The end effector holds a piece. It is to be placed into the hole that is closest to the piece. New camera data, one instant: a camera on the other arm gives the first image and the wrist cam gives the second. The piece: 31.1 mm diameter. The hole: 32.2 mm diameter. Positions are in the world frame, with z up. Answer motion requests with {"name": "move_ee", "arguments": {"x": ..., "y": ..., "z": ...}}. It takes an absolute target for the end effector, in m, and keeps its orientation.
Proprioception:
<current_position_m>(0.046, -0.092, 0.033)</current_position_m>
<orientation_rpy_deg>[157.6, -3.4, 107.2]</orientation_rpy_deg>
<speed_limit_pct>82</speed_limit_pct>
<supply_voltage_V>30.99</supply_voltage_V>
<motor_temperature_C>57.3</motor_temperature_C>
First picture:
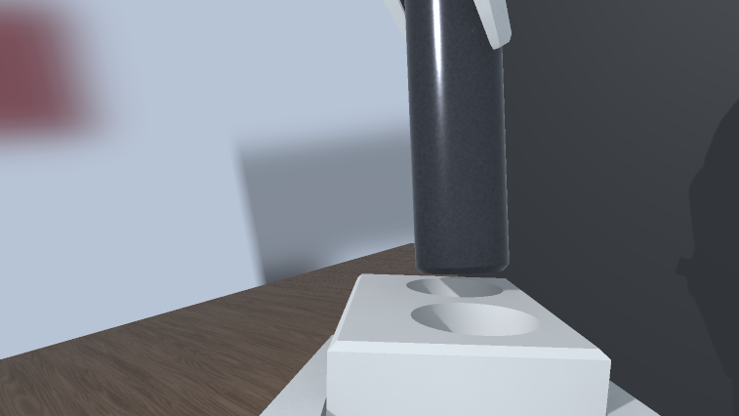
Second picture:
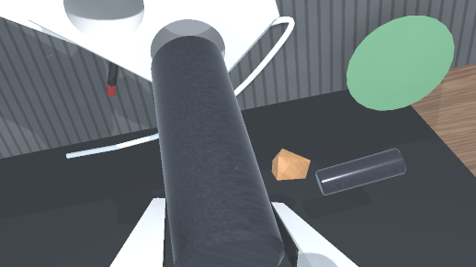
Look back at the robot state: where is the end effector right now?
(0.046, -0.092, 0.033)
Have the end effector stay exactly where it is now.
{"name": "move_ee", "arguments": {"x": 0.046, "y": -0.092, "z": 0.033}}
